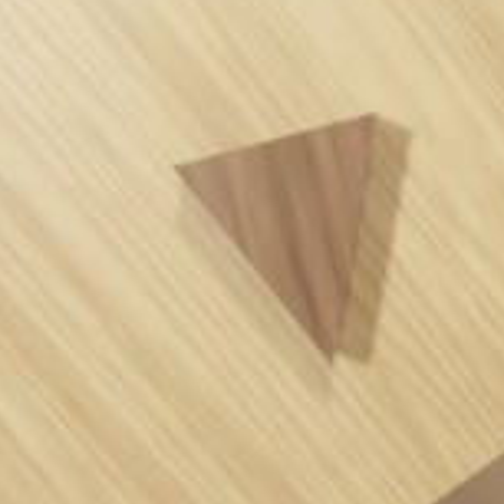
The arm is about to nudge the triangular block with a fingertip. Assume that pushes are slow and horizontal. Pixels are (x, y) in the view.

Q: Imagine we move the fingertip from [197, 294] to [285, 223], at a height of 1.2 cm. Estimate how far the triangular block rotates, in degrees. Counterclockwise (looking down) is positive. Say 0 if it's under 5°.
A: 0

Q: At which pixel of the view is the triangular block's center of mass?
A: [294, 215]

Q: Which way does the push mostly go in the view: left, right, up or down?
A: right
